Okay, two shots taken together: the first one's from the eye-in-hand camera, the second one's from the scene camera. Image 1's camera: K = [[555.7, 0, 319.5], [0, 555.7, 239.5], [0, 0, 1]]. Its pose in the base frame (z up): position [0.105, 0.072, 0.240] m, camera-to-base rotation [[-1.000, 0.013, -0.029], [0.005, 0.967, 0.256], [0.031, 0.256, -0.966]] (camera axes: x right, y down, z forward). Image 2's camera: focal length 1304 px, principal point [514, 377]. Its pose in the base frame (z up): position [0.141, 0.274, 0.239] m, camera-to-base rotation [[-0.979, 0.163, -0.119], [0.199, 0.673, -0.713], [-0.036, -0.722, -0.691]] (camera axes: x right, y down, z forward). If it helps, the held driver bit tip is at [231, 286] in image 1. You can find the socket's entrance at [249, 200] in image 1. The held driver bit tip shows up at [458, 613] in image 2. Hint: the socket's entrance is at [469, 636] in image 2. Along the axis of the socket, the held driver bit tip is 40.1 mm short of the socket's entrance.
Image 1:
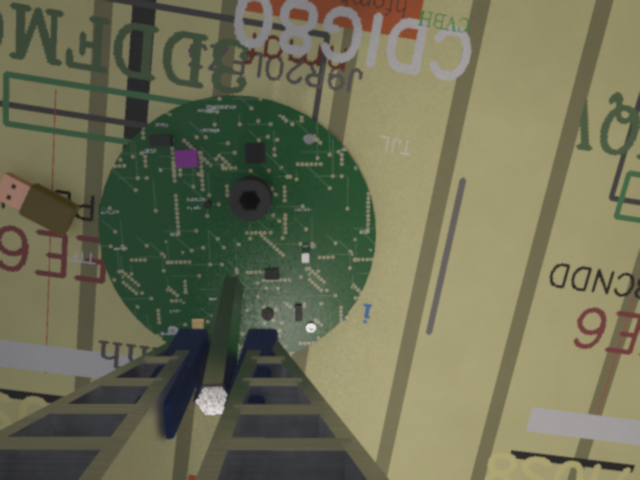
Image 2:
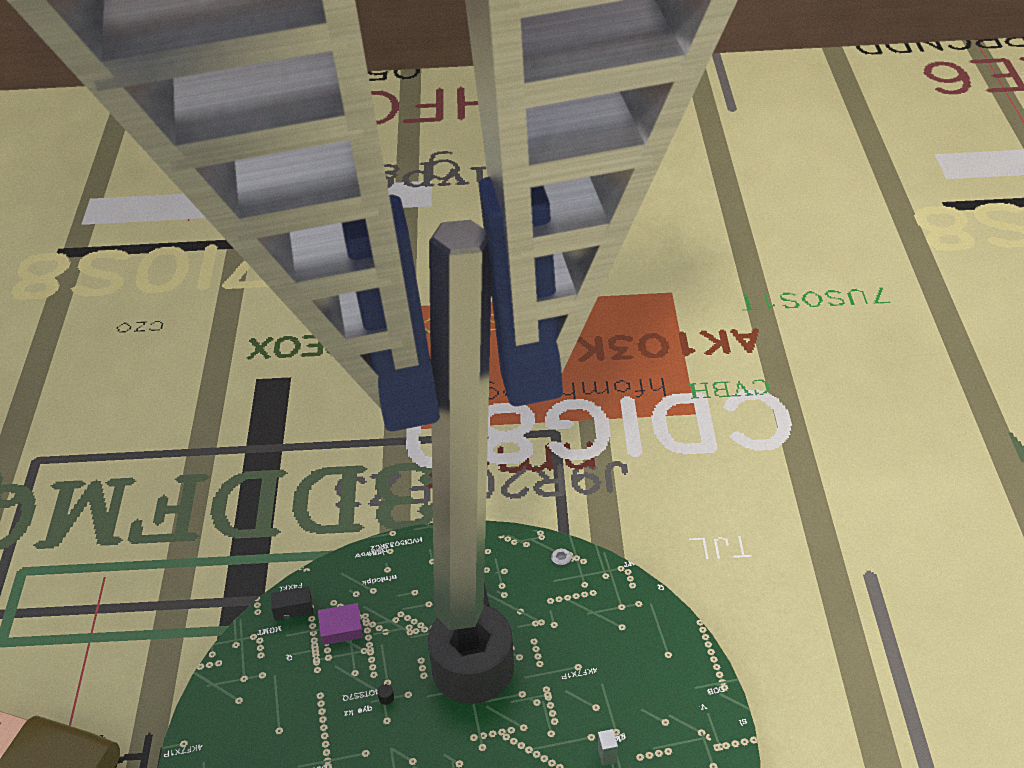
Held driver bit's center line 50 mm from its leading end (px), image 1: [222, 344]
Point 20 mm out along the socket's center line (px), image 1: [244, 210]
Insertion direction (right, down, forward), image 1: [-0.03, -0.26, 0.97]
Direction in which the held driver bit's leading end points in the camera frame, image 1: [-0.11, -0.23, 0.97]
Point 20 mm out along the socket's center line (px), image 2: [463, 577]
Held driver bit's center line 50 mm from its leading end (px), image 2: [460, 399]
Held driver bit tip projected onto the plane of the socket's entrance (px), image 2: [472, 736]
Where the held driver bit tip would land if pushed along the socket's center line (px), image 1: [243, 254]
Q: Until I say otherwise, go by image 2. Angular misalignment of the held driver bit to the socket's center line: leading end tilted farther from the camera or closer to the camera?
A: Closer
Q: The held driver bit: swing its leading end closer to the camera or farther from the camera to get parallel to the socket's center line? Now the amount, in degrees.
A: Farther, 2°
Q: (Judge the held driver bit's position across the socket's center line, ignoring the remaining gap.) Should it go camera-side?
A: No.
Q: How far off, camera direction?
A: 23.2 mm too close to the camera.
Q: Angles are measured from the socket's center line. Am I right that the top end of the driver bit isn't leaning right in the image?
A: No
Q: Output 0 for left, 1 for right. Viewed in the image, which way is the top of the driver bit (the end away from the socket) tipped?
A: 1
